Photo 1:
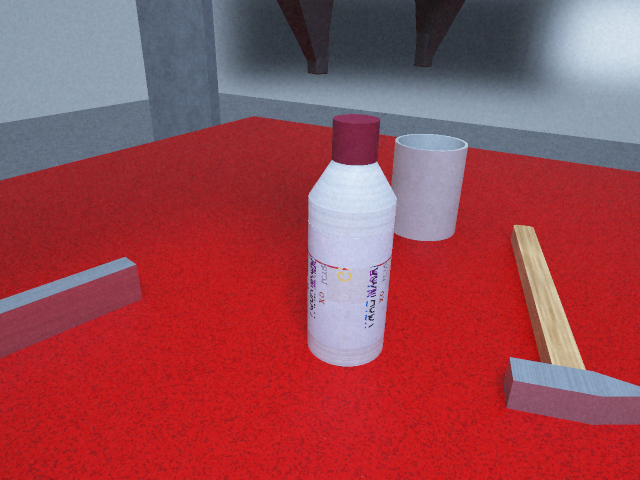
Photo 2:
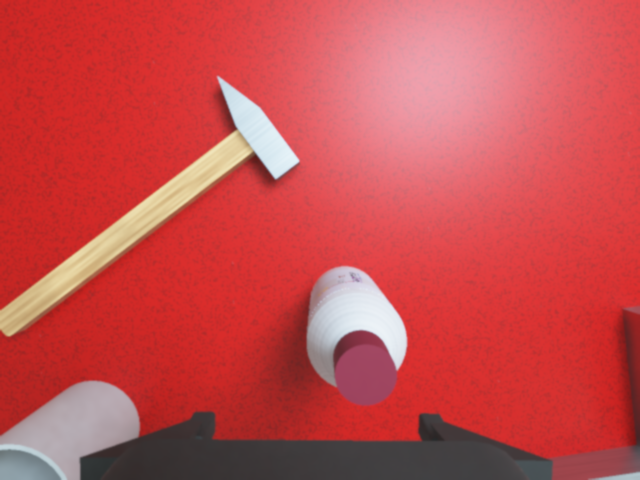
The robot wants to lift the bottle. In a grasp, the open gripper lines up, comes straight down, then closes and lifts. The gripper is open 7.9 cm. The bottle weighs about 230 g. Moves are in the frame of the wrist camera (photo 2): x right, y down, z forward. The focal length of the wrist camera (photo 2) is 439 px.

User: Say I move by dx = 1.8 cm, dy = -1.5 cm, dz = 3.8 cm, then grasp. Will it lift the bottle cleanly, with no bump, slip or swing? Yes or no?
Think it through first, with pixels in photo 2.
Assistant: Open fingertips: (272, 358) and (438, 359)
Their height above the table: 14.9 cm
Way in: clear.
The fingers overlap it by 1.3 cm from their tips.
Width at the pads: 2.7 cm
Once gripped, the pads press on it head-on.
Weight: about 230 g
Center of mass: (350, 321), 0.3 cm horizontally from the middle of where it's gripped
The pads can hold that.
Answer: Yes
